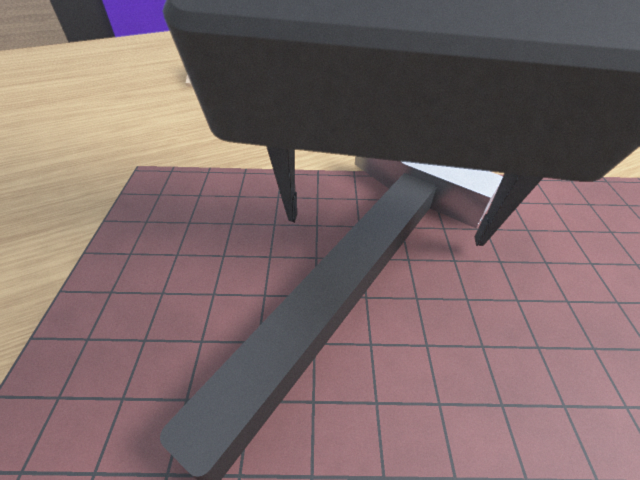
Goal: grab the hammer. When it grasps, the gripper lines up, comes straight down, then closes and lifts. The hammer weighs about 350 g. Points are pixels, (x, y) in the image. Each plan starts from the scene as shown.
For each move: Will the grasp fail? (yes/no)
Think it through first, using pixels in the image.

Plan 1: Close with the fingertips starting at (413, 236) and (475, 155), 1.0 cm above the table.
Way in: clear.
The fingers overlap it by 1.4 cm from their tips.
Width at the pads: 2.3 cm
Once gripped, the pads press on it head-on.
Weight: about 350 g
Center of mass: (422, 189), 1.8 cm horizontally from the middle of where it's gripped
The pads can hold that.
Answer: no

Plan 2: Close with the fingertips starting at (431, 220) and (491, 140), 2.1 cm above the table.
Way in: clear.
The fingers overlap it by 0.3 cm from their tips.
Width at the pads: 2.3 cm
Once gripped, the pads press on it head-on.
Weight: about 350 g
Center of mass: (422, 189), 2.1 cm horizontally from the middle of where it's gripped
The pads can hold that.
Answer: no

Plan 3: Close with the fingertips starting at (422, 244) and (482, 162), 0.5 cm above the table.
Way in: clear.
The fingers overlap it by 1.8 cm from their tips.
Width at the pads: 2.2 cm
Once gripped, the pads press on it head-on.
Weight: about 350 g
Center of mass: (422, 189), 2.2 cm horizontally from the middle of where it's gripped
The pads can hold that.
Answer: no
